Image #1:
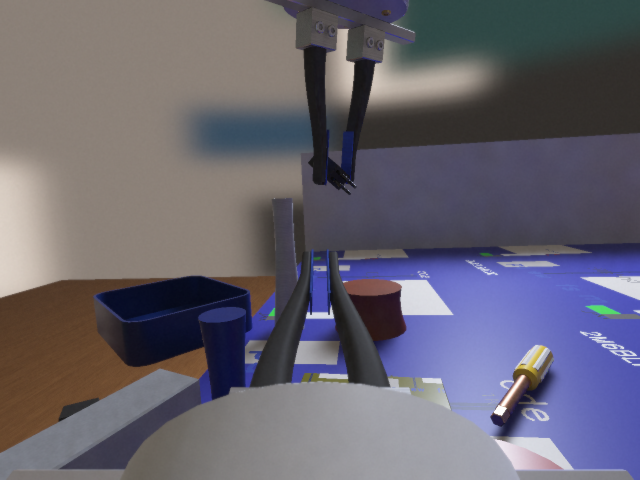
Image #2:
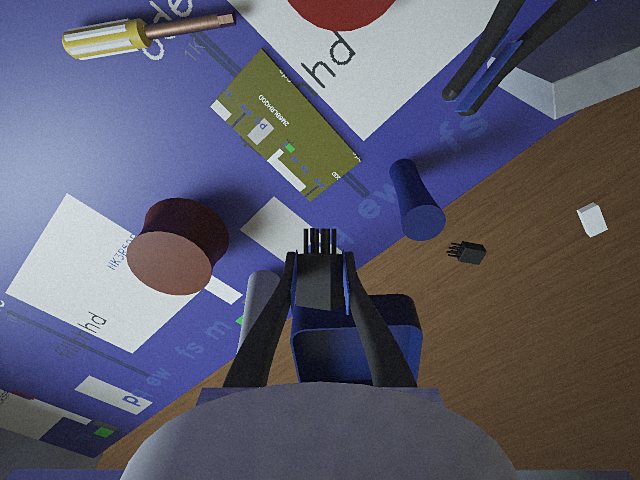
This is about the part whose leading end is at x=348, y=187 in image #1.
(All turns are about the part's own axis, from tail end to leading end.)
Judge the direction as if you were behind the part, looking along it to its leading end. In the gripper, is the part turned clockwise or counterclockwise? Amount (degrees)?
Counterclockwise, 31°

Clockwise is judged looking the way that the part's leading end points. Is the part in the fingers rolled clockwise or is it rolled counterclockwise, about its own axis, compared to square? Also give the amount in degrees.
Counterclockwise, 31°

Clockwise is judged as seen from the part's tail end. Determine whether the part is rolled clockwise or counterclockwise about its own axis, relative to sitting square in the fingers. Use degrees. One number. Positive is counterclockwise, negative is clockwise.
31
